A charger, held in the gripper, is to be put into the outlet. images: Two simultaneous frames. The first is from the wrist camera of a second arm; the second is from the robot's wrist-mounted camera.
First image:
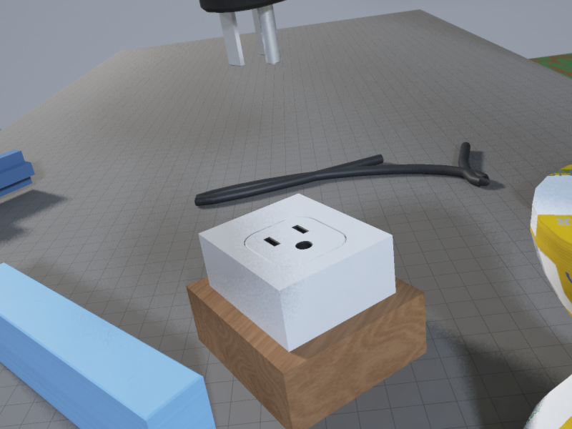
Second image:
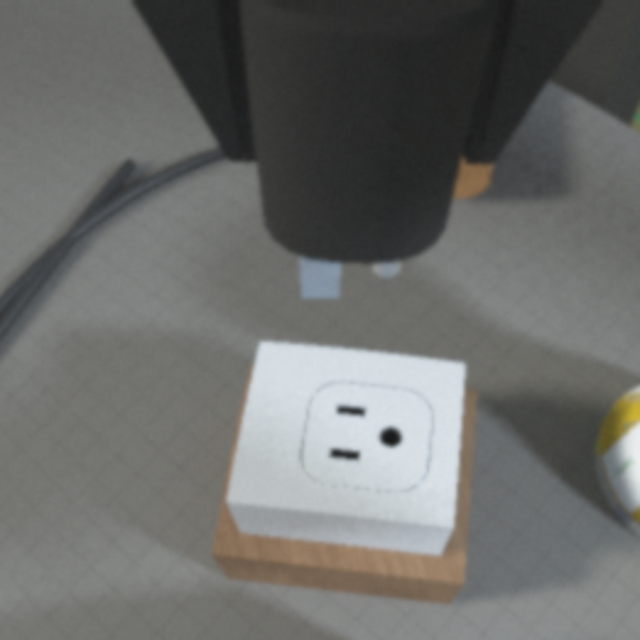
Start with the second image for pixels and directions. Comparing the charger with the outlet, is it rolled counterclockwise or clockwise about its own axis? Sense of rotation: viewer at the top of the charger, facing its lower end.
Counterclockwise
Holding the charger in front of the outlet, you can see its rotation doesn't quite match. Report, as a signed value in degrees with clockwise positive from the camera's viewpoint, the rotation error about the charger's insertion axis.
-7 degrees
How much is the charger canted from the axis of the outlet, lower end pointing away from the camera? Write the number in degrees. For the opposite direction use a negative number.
3
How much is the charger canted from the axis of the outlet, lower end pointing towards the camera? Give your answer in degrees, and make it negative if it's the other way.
-3
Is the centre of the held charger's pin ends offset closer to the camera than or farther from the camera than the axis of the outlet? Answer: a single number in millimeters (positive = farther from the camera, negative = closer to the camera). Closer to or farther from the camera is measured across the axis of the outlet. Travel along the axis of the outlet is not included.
1
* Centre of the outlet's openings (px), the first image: (294, 239)
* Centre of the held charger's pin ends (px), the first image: (262, 61)
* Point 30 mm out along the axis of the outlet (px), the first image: (283, 161)
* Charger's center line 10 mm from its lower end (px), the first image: (256, 29)
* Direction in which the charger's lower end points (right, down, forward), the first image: [0.15, 0.87, 0.46]
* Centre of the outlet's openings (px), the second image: (367, 434)
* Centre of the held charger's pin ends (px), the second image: (352, 267)
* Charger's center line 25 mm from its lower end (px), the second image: (357, 163)
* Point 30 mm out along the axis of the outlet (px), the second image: (372, 371)
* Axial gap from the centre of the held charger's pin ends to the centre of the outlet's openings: 63 mm
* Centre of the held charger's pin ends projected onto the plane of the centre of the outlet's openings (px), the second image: (349, 430)
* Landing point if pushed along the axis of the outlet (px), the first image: (287, 235)
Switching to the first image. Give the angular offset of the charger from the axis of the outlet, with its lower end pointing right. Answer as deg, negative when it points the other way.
2
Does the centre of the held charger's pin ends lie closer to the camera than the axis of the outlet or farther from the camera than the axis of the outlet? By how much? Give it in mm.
4 mm farther
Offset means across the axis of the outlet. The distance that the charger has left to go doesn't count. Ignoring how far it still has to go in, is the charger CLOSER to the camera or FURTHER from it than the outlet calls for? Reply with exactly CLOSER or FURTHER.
FURTHER
